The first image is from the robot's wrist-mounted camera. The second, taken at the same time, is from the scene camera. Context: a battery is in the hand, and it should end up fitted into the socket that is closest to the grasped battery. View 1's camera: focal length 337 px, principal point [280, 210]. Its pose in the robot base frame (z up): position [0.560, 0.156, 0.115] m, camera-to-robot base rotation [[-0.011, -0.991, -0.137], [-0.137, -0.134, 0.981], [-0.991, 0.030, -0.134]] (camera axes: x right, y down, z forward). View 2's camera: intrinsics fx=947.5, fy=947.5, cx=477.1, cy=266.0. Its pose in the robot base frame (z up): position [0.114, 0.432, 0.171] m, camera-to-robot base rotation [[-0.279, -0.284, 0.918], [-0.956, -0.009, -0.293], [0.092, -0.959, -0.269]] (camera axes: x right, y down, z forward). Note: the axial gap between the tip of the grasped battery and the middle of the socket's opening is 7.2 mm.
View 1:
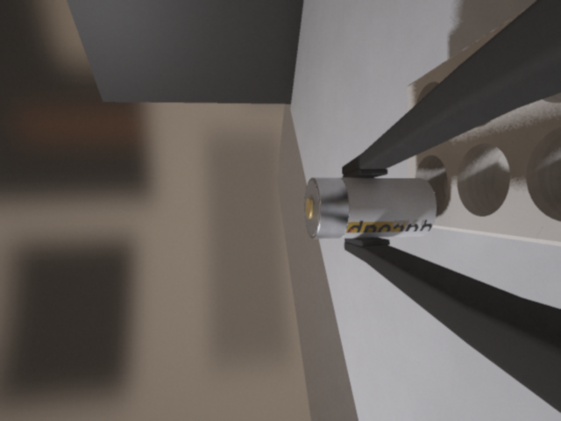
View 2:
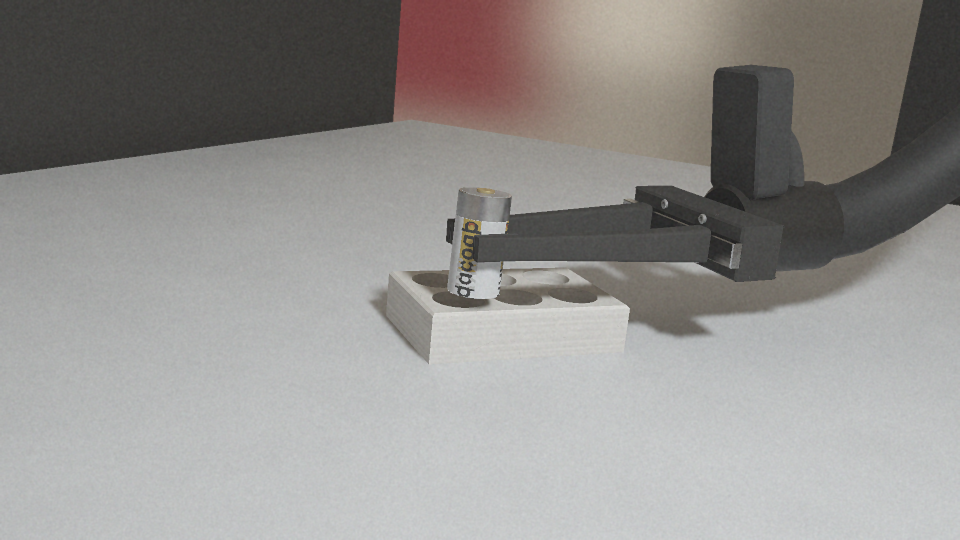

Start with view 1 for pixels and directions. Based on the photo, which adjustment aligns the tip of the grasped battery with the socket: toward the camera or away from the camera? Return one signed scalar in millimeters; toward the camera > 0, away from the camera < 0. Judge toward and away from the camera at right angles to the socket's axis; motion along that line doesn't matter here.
-3
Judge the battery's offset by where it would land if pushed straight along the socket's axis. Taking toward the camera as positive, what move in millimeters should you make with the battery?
-3 mm
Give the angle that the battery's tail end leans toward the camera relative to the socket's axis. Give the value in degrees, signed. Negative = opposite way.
2
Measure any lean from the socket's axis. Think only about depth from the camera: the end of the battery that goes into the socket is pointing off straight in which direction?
Away from the camera
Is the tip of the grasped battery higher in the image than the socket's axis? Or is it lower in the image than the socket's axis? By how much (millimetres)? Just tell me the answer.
lower, 10 mm
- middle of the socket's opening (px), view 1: [429, 184]
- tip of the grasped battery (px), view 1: [419, 207]
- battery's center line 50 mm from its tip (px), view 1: [311, 208]
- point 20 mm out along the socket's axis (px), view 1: [388, 185]
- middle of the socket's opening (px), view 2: [458, 299]
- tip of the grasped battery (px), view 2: [473, 291]
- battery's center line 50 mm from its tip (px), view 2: [485, 192]
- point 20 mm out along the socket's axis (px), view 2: [461, 261]
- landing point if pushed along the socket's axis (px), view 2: [471, 305]
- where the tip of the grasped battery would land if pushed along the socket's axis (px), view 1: [434, 206]
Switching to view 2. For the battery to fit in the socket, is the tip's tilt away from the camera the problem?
No
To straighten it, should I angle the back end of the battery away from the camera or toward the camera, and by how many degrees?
Toward the camera, 2 degrees
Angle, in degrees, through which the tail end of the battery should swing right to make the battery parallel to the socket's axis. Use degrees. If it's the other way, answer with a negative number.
-2
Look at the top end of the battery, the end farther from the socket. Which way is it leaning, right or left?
Right
